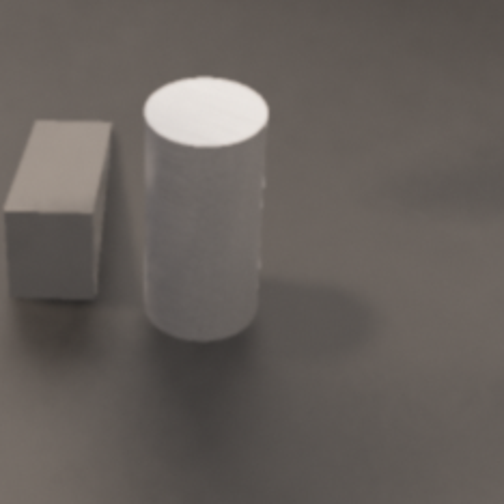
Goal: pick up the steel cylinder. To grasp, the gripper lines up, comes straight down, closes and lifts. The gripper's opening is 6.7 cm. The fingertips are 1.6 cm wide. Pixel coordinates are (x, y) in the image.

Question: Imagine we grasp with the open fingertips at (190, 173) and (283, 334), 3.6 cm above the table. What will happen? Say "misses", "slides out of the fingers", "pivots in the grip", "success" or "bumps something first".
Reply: bumps something first
